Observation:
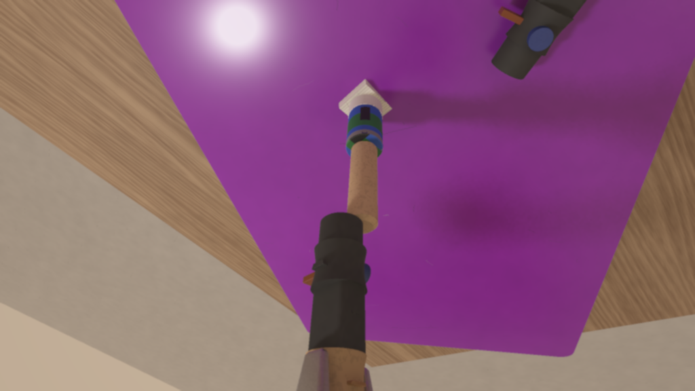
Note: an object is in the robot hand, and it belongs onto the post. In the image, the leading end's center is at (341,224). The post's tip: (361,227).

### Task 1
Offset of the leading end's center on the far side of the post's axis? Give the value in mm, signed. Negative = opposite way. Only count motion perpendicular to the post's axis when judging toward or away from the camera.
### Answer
-3.5

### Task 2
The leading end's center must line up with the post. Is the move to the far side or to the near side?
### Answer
far side

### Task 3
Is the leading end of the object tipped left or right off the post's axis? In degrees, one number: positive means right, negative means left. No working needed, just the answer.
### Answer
-2

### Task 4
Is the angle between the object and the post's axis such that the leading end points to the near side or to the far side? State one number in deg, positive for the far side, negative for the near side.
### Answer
-3
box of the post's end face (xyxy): [350, 220, 373, 233]
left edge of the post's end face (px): (350,226)
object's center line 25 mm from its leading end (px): (339,276)
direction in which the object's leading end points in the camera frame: [0.02, -0.78, 0.62]
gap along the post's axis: 1.5 mm
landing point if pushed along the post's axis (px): (341,221)
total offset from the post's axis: 9.9 mm
